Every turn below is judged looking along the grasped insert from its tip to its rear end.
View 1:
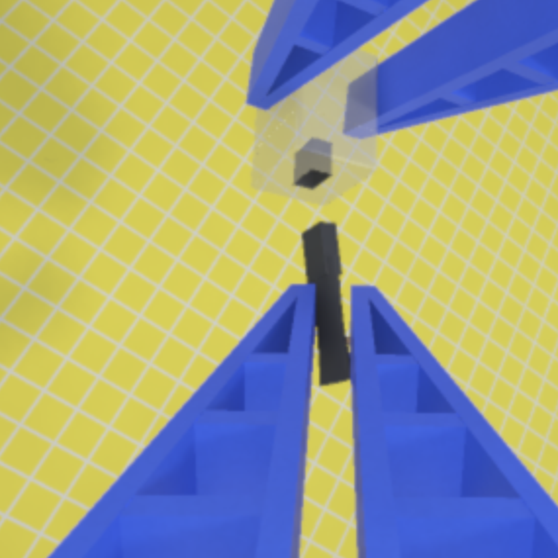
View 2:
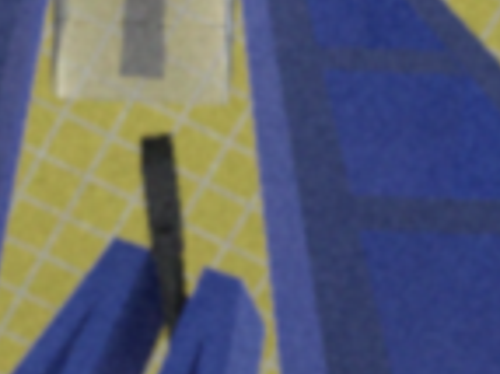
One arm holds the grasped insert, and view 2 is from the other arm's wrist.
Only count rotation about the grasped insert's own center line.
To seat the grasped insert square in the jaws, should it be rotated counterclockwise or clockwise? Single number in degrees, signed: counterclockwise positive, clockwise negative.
-31
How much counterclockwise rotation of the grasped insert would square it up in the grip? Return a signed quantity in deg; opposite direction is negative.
-31
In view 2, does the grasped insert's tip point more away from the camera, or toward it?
toward
